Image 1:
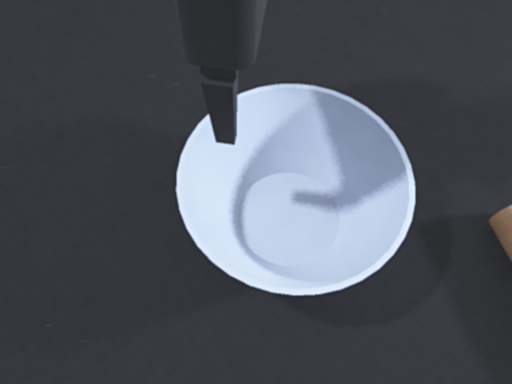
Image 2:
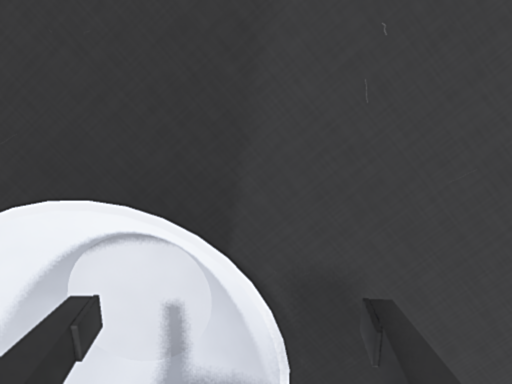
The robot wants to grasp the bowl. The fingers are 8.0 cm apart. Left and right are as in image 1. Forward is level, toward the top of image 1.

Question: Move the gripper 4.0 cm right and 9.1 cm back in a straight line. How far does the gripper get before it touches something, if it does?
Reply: All the way
